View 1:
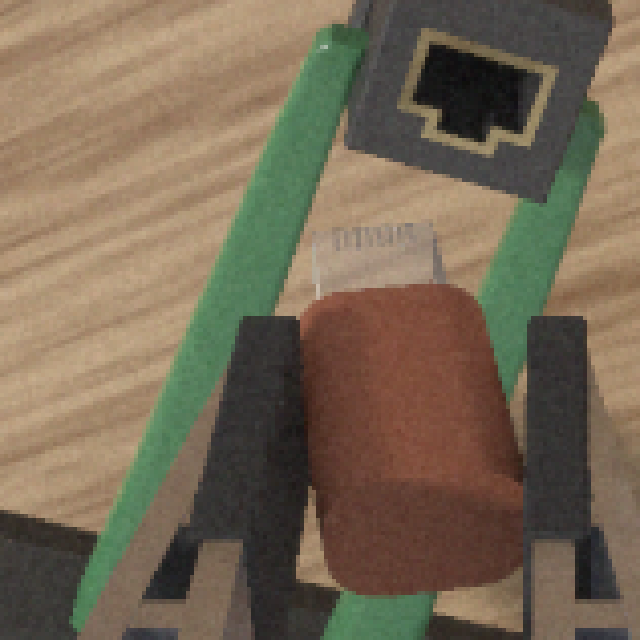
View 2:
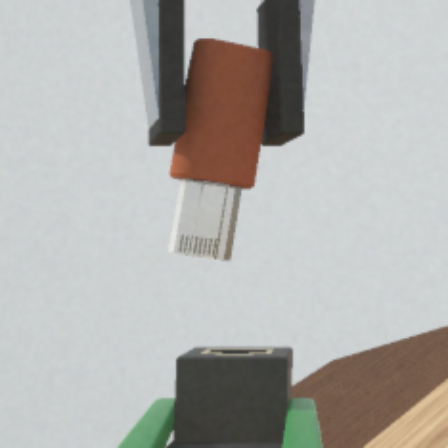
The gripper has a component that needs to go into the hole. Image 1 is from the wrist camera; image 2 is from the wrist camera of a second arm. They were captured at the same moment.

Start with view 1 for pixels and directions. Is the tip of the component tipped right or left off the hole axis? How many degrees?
7° left
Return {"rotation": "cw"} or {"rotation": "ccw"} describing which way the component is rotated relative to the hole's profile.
{"rotation": "ccw"}
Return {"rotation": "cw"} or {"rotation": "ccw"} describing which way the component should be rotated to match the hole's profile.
{"rotation": "cw"}
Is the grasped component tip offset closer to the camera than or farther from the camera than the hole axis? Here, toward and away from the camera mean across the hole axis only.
Farther
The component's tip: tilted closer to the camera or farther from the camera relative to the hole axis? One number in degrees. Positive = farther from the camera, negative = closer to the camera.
-2
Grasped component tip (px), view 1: [373, 254]
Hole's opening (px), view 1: [477, 88]
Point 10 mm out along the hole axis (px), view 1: [479, 131]
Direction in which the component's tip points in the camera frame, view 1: [-0.17, -0.59, 0.79]
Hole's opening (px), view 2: [238, 351]
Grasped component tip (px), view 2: [199, 257]
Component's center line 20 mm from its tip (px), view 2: [215, 159]
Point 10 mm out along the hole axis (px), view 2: [239, 302]
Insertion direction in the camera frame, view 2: [0.00, 0.97, -0.22]
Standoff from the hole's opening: 19.2 mm
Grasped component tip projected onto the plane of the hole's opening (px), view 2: [195, 356]
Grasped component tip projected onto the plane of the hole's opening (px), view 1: [377, 164]
